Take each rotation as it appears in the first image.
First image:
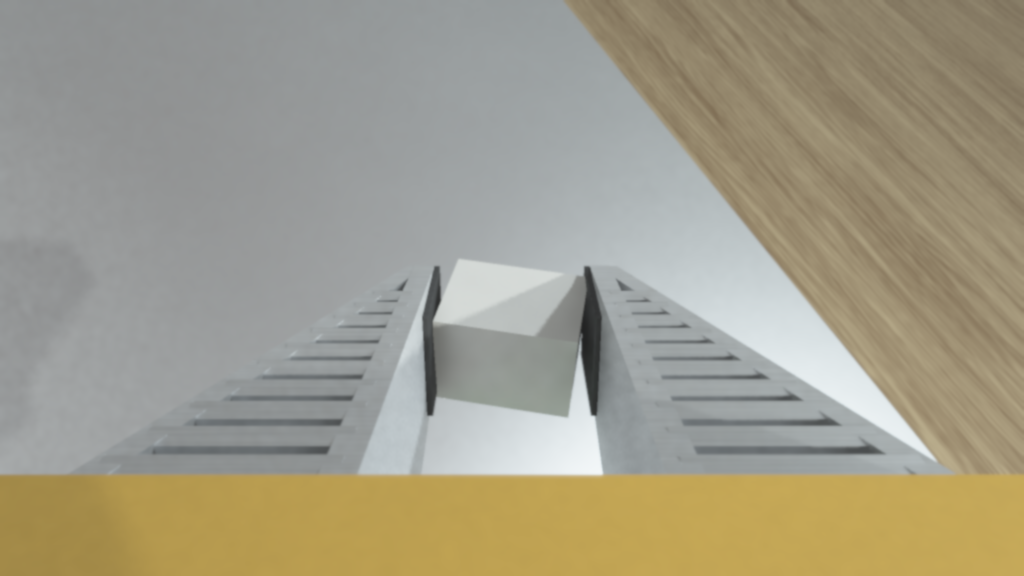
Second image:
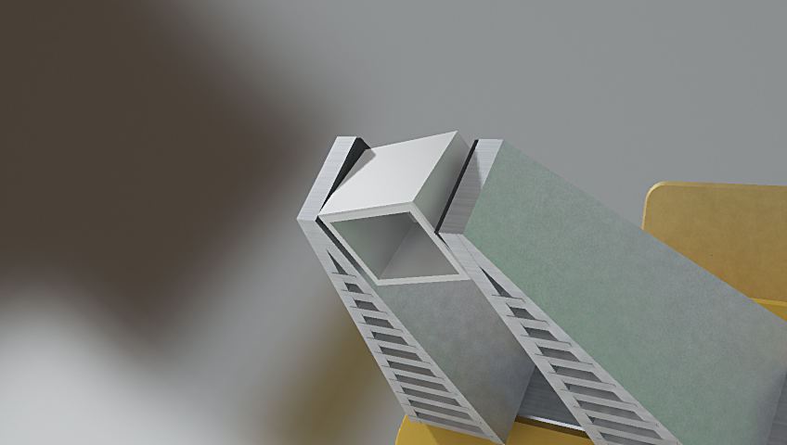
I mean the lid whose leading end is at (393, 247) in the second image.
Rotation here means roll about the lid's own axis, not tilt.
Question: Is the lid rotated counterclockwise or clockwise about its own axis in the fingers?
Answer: Clockwise
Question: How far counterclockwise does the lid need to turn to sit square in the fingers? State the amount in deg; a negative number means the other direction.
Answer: +9.7
